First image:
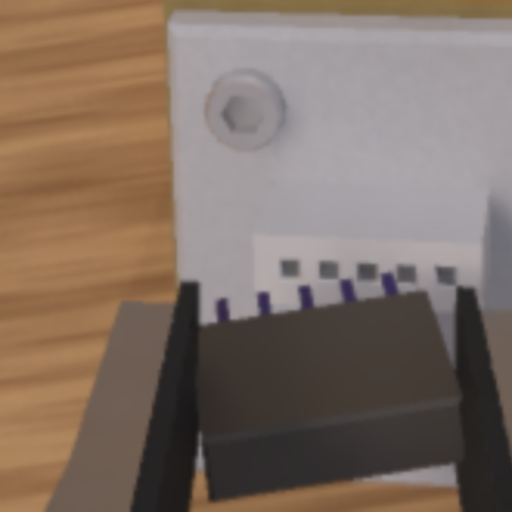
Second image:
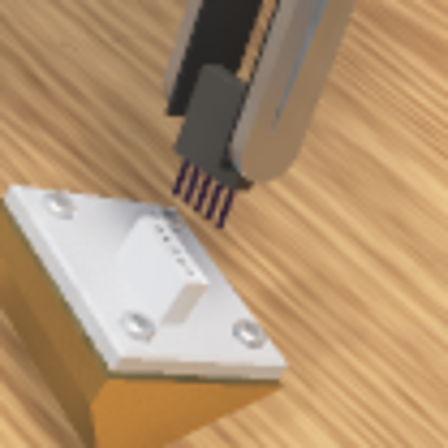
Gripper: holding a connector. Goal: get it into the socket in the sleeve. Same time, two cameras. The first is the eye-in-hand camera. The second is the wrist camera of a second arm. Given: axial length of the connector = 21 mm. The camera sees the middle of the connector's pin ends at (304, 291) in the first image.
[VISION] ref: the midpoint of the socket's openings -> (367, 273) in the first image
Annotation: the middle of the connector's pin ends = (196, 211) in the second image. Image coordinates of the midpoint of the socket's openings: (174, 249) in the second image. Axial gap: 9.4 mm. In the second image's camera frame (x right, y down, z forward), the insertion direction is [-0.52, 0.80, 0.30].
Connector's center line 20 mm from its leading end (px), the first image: (335, 447)
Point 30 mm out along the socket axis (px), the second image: (275, 91)
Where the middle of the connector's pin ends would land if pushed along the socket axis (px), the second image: (165, 259)
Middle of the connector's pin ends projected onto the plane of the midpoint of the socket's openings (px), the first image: (324, 222)
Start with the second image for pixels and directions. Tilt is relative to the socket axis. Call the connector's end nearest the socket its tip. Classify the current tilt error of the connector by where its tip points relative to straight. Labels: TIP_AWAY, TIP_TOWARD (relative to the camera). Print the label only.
TIP_TOWARD
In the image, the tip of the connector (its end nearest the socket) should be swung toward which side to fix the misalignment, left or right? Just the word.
left
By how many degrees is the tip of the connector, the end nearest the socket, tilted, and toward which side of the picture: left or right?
12° to the right
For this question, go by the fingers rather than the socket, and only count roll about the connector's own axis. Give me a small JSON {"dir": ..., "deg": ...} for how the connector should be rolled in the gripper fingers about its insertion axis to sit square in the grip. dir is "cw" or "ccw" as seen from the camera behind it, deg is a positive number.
{"dir": "cw", "deg": 8}
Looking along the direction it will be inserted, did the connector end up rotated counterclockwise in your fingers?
Yes
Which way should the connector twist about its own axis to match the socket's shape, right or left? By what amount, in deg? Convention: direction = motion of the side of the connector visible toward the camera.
Left, 6°
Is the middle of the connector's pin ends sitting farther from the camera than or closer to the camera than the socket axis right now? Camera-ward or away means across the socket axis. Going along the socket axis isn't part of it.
Closer
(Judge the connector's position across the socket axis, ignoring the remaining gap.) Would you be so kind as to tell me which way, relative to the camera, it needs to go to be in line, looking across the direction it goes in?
Away from the camera
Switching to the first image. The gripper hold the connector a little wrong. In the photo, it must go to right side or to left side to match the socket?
Right side
